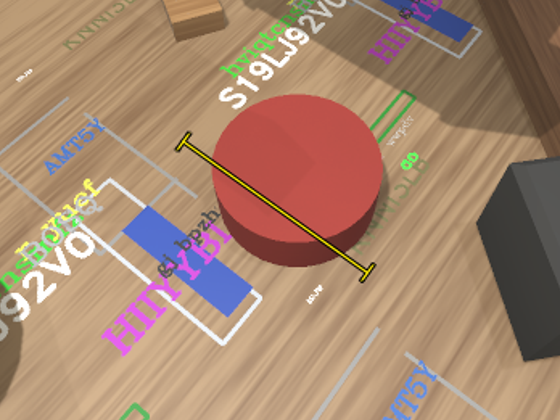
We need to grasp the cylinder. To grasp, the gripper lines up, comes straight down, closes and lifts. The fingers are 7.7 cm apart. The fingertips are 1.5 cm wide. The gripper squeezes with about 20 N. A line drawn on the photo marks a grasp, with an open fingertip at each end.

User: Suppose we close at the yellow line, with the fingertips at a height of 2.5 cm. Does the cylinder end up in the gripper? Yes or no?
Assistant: No
